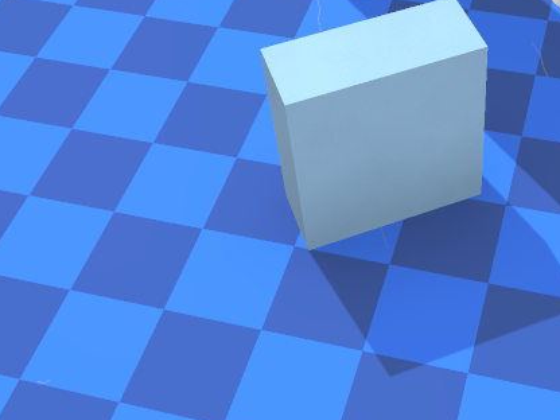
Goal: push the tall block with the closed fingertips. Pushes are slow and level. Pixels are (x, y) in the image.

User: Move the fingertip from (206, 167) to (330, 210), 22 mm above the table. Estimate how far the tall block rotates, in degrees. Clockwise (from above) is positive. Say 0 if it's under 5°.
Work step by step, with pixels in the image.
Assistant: In the image, it goes mostly right.
The center of mass is at (378, 126). Projected to the push's height, it's at (380, 152).
The push's line passes below the center of mass.
Pushing right, below the center of mass, turns it counterclockwise.
Answer: -25
